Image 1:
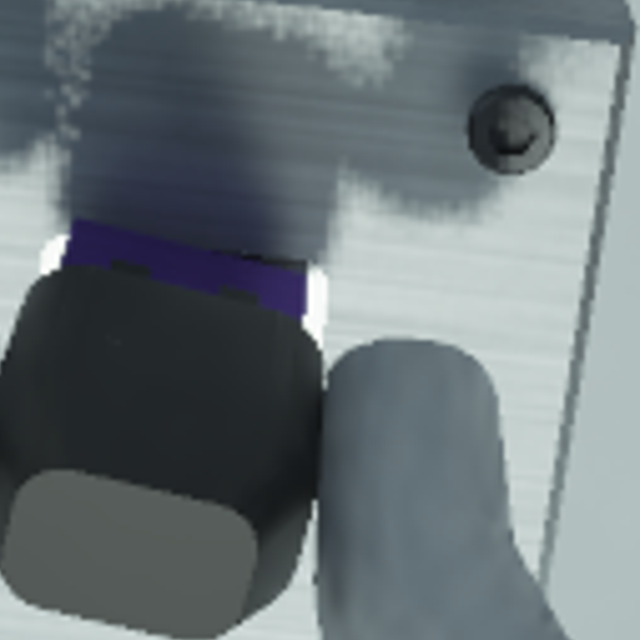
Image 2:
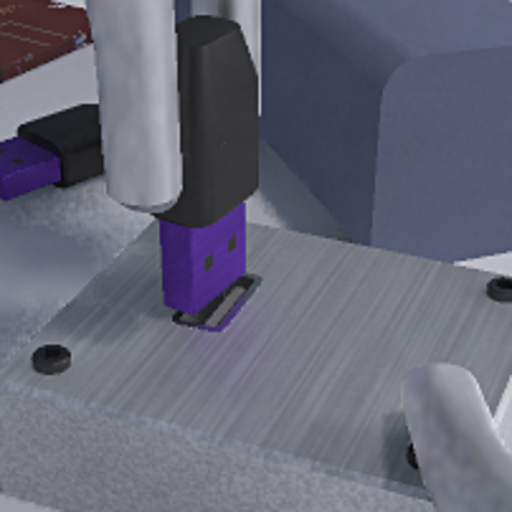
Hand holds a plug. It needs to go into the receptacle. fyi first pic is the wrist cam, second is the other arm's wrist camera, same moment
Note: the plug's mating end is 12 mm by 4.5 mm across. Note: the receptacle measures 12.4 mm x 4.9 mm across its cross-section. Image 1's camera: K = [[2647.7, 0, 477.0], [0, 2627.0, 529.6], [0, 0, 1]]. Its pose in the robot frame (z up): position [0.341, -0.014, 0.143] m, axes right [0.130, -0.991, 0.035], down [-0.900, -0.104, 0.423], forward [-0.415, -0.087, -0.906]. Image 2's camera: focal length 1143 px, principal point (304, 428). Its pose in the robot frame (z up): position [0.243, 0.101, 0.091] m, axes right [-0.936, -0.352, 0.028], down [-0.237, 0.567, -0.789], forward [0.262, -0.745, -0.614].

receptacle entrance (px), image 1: (182, 310)
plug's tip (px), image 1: (182, 285)
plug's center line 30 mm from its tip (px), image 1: (132, 539)
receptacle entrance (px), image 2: (218, 299)
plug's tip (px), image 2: (205, 289)
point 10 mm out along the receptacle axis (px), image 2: (217, 226)
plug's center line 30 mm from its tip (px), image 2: (198, 46)
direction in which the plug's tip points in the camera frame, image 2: [-0.03, 0.79, 0.61]
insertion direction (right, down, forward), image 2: [-0.03, 0.79, 0.61]
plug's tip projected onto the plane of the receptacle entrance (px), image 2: (205, 296)
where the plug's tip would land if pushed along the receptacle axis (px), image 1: (183, 278)
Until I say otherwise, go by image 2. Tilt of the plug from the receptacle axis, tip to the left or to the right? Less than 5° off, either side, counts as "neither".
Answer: neither
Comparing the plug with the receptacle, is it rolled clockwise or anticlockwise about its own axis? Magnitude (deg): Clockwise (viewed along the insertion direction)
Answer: clockwise, 8°
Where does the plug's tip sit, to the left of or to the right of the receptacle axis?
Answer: left
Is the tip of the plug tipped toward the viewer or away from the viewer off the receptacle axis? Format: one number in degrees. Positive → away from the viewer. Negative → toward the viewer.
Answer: 0
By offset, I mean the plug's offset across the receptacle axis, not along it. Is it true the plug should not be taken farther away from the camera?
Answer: Yes
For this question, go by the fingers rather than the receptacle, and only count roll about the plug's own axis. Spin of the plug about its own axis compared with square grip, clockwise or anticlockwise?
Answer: clockwise
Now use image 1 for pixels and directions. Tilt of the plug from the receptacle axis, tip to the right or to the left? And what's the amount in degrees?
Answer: 0°
